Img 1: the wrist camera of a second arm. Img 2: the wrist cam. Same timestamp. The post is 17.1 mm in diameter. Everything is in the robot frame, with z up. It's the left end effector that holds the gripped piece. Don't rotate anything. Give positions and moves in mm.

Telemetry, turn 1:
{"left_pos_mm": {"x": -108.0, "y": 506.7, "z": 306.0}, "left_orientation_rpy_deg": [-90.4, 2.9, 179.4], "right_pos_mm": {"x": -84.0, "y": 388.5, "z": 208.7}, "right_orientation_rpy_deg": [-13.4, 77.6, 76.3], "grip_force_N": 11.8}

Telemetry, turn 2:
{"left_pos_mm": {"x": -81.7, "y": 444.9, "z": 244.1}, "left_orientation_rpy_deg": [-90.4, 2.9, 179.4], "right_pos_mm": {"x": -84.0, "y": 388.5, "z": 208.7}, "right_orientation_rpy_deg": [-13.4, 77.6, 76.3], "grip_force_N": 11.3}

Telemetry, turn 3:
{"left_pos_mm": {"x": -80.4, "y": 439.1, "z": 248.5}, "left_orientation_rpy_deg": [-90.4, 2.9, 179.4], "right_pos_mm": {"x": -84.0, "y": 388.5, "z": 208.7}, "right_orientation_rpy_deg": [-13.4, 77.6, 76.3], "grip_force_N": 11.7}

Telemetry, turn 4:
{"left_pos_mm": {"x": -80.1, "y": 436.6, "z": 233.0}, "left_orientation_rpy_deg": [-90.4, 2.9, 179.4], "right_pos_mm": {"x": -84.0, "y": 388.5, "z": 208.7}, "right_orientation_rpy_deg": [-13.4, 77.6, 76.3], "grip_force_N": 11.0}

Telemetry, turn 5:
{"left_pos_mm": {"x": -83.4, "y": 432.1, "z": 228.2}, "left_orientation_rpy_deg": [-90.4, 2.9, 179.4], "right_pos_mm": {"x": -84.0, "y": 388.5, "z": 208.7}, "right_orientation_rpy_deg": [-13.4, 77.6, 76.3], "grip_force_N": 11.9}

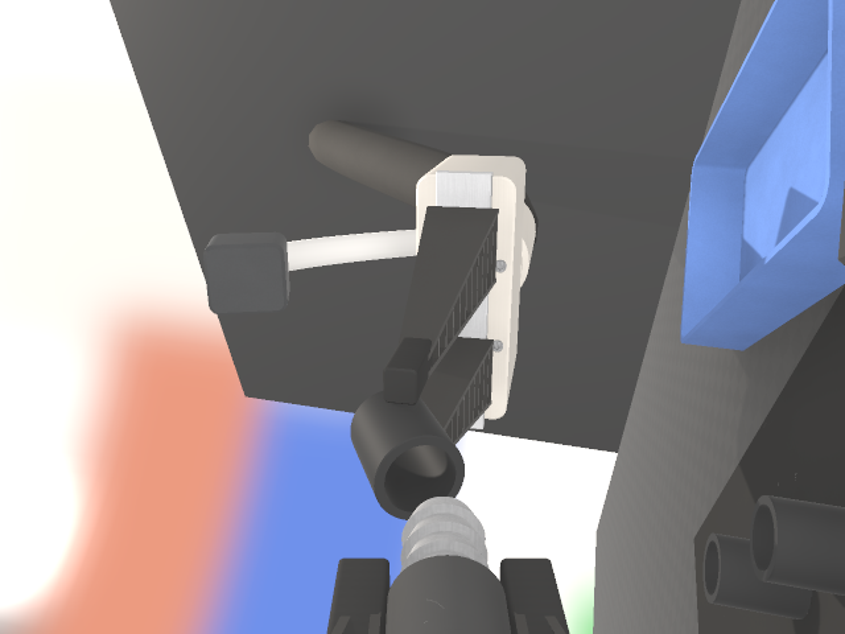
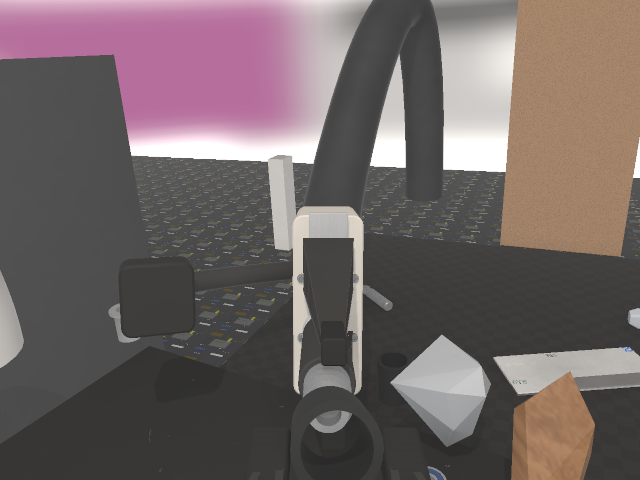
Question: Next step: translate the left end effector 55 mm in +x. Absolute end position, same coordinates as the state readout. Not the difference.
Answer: {"x": -28.4, "y": 432.1, "z": 228.2}
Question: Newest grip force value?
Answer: 11.9 N
